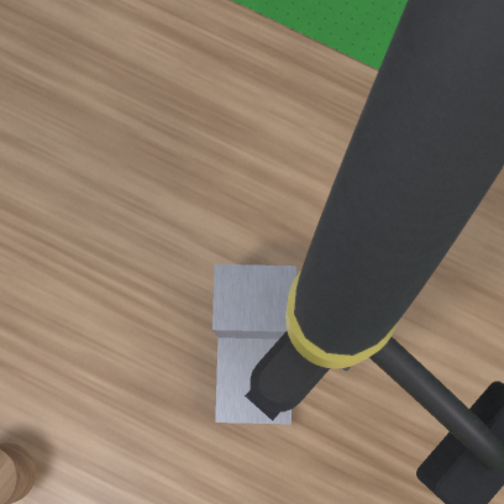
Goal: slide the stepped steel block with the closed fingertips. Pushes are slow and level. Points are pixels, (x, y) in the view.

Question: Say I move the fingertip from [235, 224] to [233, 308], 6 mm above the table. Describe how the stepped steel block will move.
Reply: It slides, and turns counterclockwise by about 20° (seen from above).
